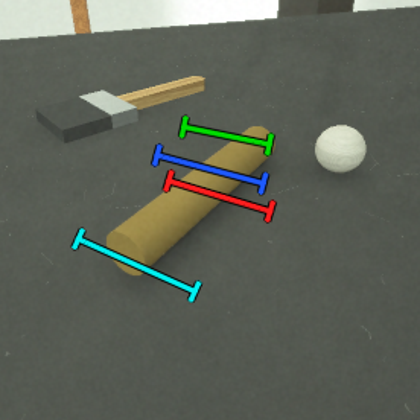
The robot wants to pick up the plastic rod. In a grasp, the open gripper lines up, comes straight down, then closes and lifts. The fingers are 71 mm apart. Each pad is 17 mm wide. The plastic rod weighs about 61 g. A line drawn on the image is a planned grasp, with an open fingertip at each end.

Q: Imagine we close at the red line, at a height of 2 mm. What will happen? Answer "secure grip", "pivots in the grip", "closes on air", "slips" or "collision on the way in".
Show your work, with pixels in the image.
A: Open fingertips: (168, 180) and (270, 211)
Way in: clear.
The fingers overlap it by 22 mm from their tips.
Width at the pads: 24 mm
Once gripped, the pads press on it head-on.
Weight: about 61 g
Center of mass: (205, 187), 9 mm horizontally from the middle of where it's gripped
The pads can hold that.
Answer: secure grip
